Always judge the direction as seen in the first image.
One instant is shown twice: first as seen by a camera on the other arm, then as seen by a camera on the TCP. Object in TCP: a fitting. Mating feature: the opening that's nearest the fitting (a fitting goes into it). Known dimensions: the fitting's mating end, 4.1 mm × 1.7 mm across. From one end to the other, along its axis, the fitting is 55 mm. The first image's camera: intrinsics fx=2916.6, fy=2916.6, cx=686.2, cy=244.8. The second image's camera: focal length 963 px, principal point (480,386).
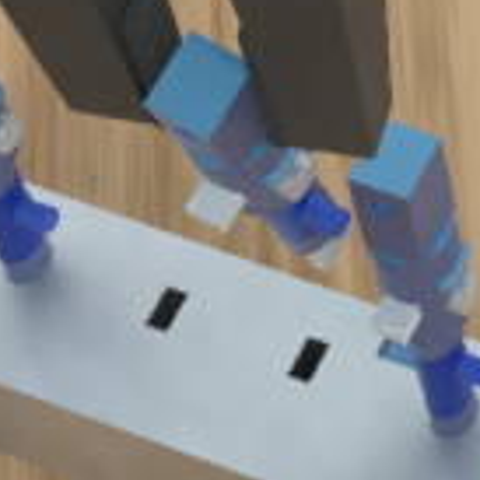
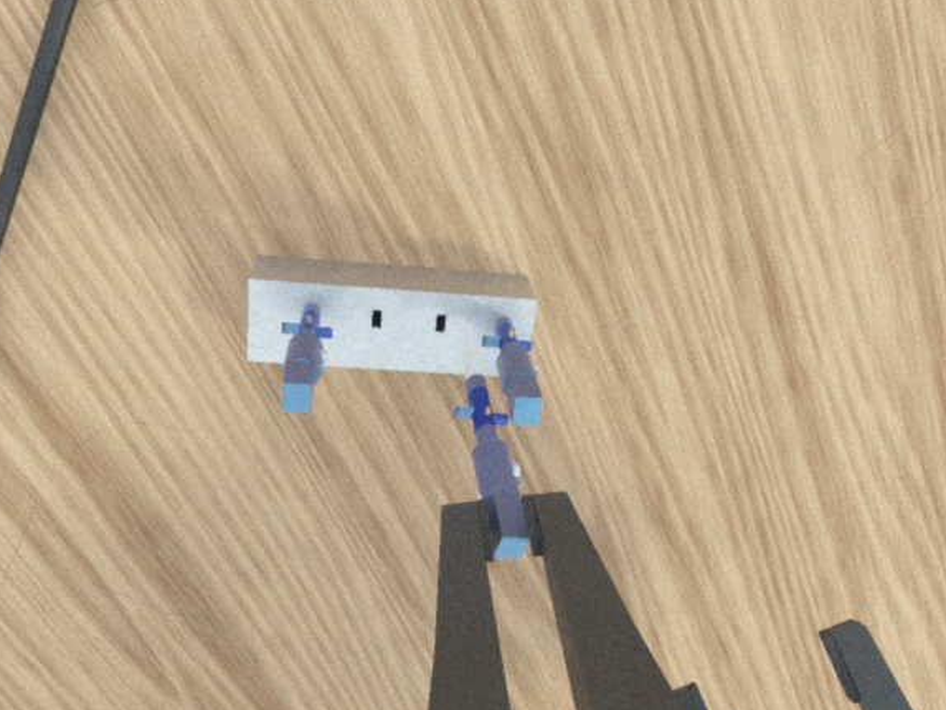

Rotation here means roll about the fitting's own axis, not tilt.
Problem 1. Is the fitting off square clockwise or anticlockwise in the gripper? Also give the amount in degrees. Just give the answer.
19° clockwise
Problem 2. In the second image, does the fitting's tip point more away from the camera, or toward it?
away
